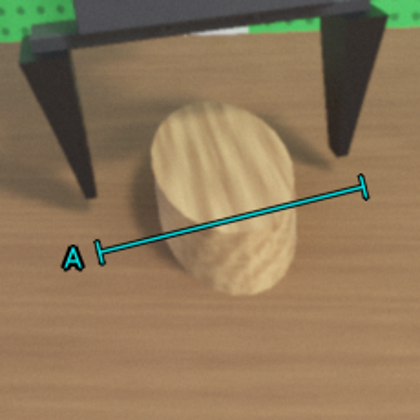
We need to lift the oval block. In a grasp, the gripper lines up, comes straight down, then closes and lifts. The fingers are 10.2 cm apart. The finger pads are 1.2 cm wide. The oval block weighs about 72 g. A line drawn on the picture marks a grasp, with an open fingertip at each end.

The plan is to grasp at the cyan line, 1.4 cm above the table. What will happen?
It's held firmly, and lifts cleanly.
